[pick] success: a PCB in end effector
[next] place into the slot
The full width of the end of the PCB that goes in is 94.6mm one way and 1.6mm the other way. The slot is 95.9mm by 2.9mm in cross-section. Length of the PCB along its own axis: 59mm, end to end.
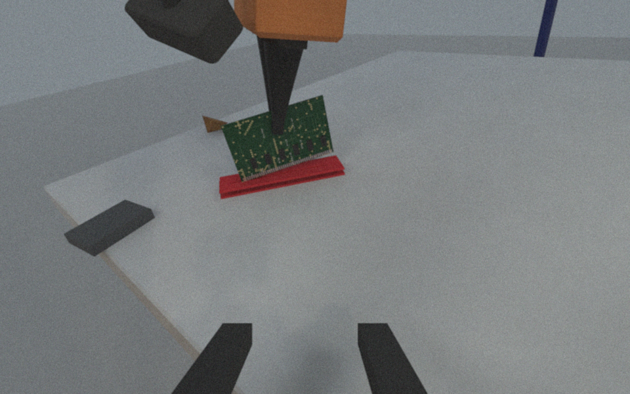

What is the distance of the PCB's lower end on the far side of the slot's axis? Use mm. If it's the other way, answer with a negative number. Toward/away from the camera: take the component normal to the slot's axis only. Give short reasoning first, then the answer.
Lower end at (288, 166), slot at (279, 173)
Gap along the axis ≈ 5.2 mm
Pushed straight in, it lands at (289, 171)
Its miss has a component of 0.6 px away from the camera
Scale that way ≈ 0.47 px/mm
Offset = 0.6 / 0.47 = 1.3 mm
Final answer: 1.3

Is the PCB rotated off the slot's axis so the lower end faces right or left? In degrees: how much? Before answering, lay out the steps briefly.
Lower end at (288, 166)
30 mm back along its center line: (280, 139)
If it were straight, that would be at (284, 138)
The difference has a component of 3.4 px left
At about 1.08 px/mm, that's 3.4 / 1.08 = 3.1 mm
Its top leans asin(3.1 / 30) = 6° that way, so its lower end points right
Final answer: 6 degrees right

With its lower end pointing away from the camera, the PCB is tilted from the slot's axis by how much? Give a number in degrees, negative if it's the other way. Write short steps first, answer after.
If it were straight, the PCB would be seen about 64° from end-on
It's seen about 62° from end-on
Its top leans 64 - 62 = 2° toward the camera, so its lower end points away from the camera
Final answer: 2

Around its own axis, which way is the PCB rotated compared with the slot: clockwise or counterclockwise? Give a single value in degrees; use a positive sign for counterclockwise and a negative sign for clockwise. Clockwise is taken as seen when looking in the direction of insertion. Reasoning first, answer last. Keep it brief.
Across its lower end, its midline runs from (244, 181) to (331, 152)
Matched to the slot, that would run from (243, 179) to (332, 154)
So it's rolled about 4° counterclockwise
Final answer: 4
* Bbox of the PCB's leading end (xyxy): [244, 152, 331, 181]
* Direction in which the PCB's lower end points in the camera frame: [0.20, 0.80, 0.56]
